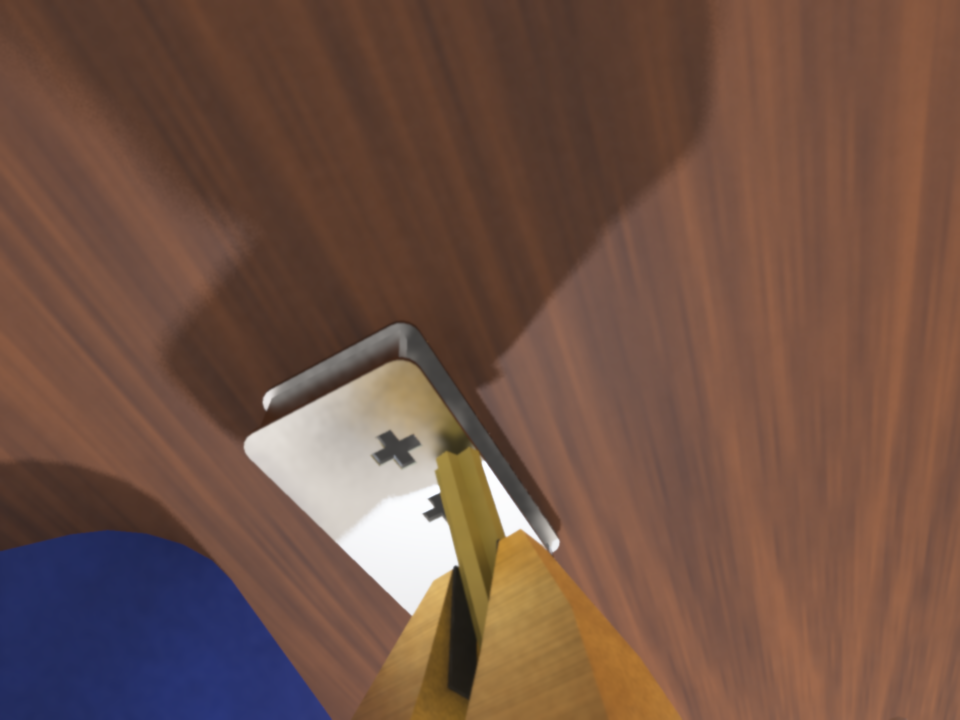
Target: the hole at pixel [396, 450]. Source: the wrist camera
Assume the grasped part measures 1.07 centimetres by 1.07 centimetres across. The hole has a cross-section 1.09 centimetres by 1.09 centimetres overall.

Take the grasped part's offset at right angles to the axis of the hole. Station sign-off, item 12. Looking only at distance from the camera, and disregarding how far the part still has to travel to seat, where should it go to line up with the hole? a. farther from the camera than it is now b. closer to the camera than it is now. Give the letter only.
b

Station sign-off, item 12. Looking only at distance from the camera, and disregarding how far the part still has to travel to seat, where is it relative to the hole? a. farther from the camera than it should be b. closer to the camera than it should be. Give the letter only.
a

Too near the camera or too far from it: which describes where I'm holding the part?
Too far from it.

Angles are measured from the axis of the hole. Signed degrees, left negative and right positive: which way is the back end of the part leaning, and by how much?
+10°

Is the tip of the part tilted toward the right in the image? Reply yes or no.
no

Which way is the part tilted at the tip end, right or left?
Left

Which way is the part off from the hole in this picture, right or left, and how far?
Right, 13.4 mm

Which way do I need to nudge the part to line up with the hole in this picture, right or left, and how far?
Left, 13.4 mm

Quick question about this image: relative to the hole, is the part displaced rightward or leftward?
It's displaced rightward.

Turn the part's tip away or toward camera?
away

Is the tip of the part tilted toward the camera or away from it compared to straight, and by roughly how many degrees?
Toward the camera, 18°

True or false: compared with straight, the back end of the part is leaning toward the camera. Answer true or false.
false

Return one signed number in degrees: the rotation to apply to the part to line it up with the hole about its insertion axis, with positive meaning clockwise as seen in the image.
15
